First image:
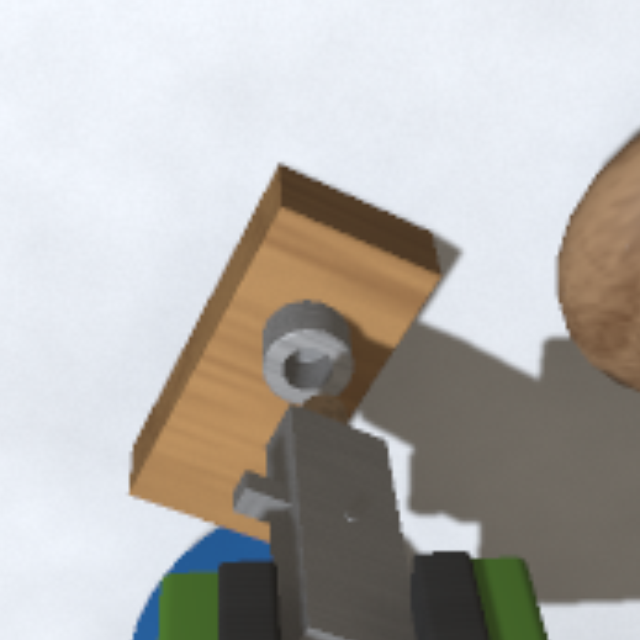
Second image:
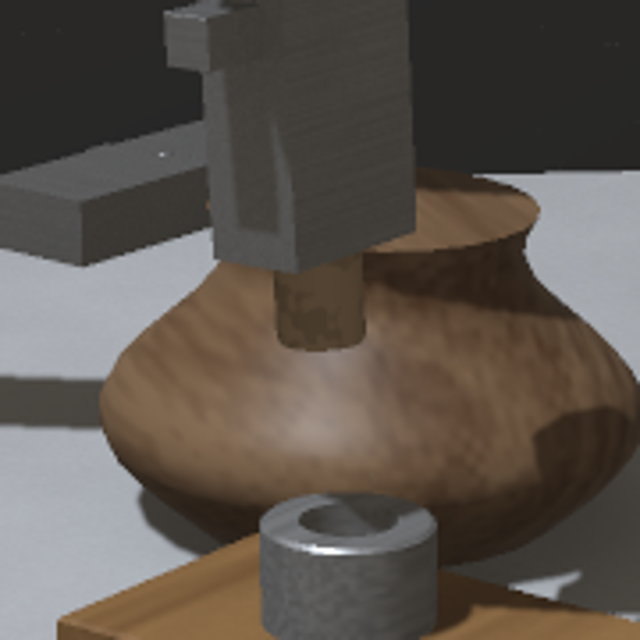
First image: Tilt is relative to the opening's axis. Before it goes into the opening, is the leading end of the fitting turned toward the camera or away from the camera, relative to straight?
away
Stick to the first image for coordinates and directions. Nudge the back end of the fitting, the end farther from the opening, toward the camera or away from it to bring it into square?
Away from it
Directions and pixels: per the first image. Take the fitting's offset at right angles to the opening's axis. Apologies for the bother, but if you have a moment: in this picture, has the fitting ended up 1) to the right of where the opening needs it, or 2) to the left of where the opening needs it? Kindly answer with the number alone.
1
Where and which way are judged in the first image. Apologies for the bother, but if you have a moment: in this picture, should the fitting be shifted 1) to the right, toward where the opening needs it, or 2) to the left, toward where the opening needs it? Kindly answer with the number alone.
2
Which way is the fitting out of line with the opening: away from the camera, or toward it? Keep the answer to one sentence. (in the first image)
It is out of line toward the camera.
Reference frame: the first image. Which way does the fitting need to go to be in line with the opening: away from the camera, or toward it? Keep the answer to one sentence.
It needs to go away from the camera.
